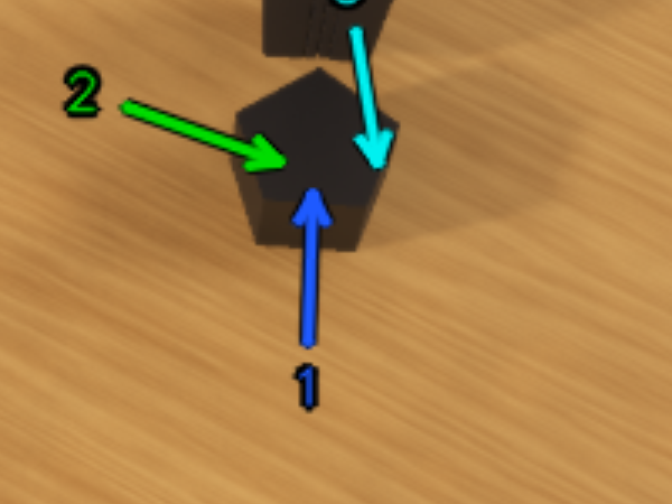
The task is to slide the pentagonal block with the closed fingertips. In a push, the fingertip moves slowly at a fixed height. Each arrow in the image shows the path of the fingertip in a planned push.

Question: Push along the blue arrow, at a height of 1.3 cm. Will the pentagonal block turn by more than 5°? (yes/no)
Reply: no
